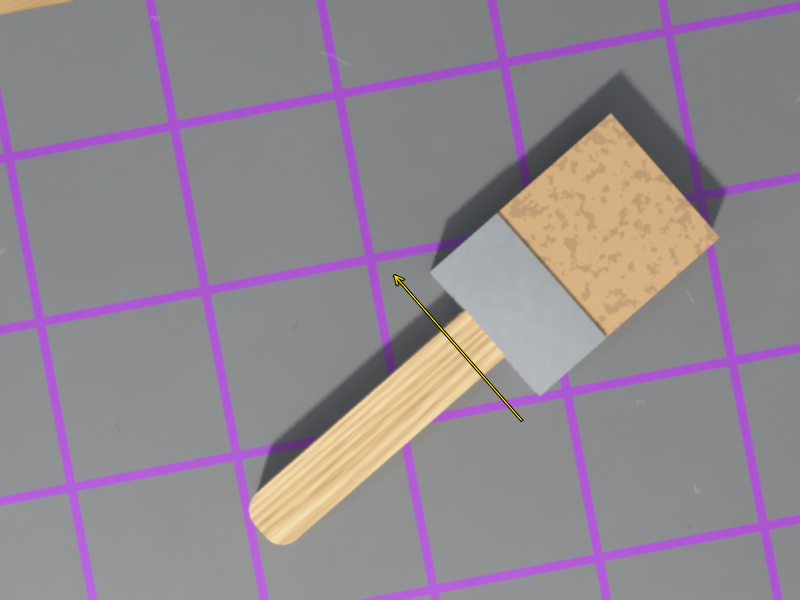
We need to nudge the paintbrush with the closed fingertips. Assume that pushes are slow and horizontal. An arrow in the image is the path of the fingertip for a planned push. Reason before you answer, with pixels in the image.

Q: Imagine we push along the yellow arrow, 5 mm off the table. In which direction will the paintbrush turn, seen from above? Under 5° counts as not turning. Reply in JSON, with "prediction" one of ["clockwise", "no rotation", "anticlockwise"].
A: Center of mass: [500, 318]
Path: [521, 420] to [395, 276]
Looking along the push, its line passes 15 mm left of the center of mass.
Pushing on the left turns it clockwise.
Answer: {"prediction": "clockwise"}
